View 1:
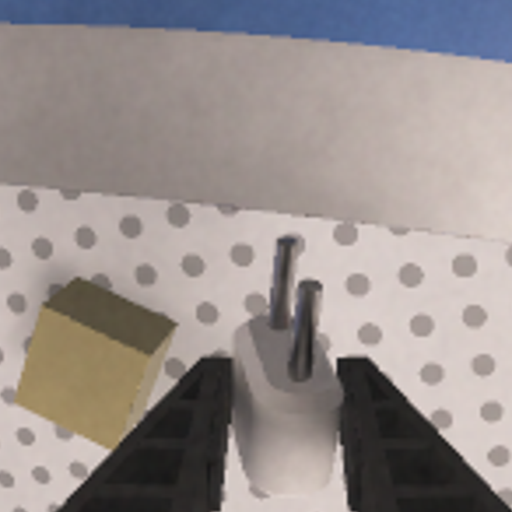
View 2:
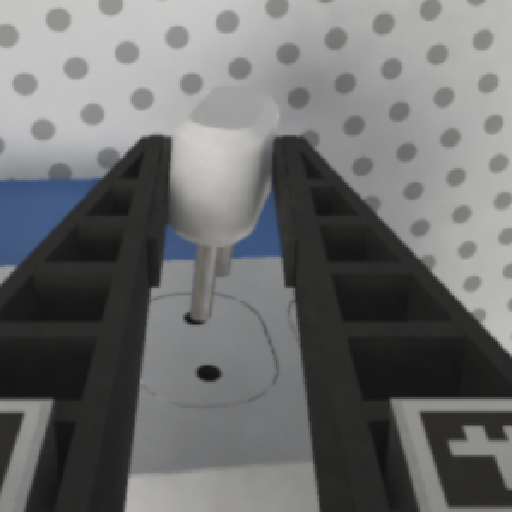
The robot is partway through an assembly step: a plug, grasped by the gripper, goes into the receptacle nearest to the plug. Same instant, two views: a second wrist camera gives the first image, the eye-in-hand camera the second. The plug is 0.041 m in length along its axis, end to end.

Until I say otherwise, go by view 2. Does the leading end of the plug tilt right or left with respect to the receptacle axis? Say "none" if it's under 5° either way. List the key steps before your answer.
Leading end at (210, 294)
30 mm back along its center line: (225, 160)
If it were straight, that would be at (221, 165)
The difference has a component of 3.5 px right
At about 5.07 px/mm, that's 3.5 / 5.07 = 0.7 mm
Its rear end leans asin(0.7 / 30) = 1° that way, so its leading end points left
=> none
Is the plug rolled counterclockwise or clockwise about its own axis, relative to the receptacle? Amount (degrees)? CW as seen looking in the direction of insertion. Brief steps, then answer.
Across its leading end, its midline runs from (200, 292) to (220, 296)
Matched to the receptacle, that would run from (200, 294) to (220, 294)
So it's rolled about 23° clockwise
=> 23° clockwise
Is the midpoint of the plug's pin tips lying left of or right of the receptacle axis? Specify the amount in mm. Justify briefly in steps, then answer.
Leading end at (210, 294), receptacle at (201, 344)
Gap along the axis ≈ 16.3 mm
Pushed straight in, it lands at (205, 356)
Its miss has a component of 4.7 px right
Scale that way ≈ 4.56 px/mm
Offset = 4.7 / 4.56 = 1.0 mm
=> 1.0 mm right
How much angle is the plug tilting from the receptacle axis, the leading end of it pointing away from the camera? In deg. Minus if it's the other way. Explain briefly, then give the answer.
Leading end at (210, 294)
30 mm back along its center line: (225, 160)
If it were straight, that would be at (221, 165)
The difference has a component of 6.3 px away from the camera
At about 2.23 px/mm, that's 6.3 / 2.23 = 2.8 mm
Its rear end leans asin(2.8 / 30) = 5° that way, so its leading end points toward the camera
=> -5
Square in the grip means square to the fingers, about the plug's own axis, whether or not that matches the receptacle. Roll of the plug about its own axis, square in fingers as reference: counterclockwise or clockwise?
clockwise
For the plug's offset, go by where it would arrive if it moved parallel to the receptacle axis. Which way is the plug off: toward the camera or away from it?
Toward the camera, 4.1 mm.
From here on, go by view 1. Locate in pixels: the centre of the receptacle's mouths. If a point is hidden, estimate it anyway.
(310, 166)
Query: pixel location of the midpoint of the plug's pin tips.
(298, 260)
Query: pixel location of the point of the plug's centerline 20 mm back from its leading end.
(287, 357)
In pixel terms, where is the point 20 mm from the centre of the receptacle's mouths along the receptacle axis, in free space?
(301, 272)
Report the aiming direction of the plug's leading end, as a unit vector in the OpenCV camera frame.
[0.10, -0.88, -0.47]
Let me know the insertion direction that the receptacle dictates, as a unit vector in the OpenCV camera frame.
[0.08, -0.92, -0.38]
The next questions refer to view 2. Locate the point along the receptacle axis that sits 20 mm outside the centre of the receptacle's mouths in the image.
(207, 267)
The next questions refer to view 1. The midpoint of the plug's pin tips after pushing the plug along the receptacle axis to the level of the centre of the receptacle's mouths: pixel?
(306, 170)
